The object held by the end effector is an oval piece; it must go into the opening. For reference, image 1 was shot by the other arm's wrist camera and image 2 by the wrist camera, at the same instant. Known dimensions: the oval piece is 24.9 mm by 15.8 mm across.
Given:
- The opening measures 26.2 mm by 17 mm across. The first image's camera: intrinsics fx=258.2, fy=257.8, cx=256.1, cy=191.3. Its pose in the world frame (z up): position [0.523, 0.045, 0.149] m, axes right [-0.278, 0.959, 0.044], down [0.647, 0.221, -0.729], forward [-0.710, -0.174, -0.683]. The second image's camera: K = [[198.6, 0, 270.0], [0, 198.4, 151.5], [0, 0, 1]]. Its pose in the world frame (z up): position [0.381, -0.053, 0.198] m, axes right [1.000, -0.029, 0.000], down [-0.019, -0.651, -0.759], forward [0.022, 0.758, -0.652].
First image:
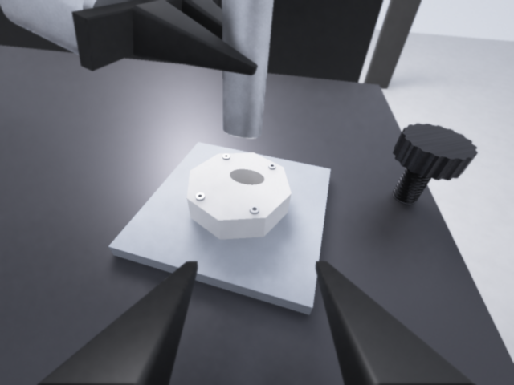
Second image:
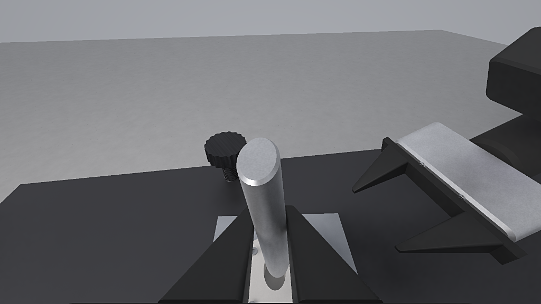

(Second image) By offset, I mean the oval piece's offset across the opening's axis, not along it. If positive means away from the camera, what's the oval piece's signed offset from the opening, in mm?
-3.5 mm

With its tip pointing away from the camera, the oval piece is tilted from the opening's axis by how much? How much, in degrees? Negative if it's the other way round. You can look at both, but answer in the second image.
1

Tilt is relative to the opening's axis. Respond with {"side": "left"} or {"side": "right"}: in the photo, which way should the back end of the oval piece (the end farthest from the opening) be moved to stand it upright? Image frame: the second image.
{"side": "right"}
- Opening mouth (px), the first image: (247, 176)
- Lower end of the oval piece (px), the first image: (242, 133)
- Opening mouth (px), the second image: (274, 270)
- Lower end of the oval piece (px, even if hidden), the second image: (277, 256)
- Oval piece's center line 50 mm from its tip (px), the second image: (269, 213)
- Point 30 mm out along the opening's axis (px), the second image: (275, 254)
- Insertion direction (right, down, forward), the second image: [0.00, 0.76, 0.65]
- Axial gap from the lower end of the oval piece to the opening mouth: 35.5 mm
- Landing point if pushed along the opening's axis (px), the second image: (276, 275)
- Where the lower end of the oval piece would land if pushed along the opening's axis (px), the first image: (241, 176)

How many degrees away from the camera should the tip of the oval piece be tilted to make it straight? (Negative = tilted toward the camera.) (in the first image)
6°

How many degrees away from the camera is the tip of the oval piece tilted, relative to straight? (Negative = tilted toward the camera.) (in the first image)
-6°

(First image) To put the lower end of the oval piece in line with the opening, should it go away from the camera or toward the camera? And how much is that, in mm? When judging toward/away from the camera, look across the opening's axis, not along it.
0.0 mm
